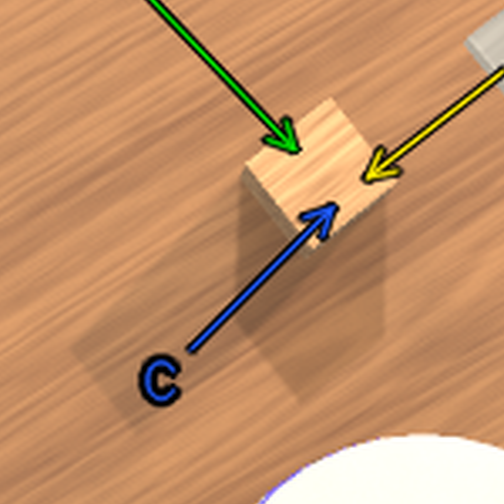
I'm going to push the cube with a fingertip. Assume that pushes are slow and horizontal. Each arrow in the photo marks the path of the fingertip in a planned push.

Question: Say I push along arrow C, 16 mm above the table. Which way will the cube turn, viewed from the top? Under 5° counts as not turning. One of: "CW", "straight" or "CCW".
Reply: CCW
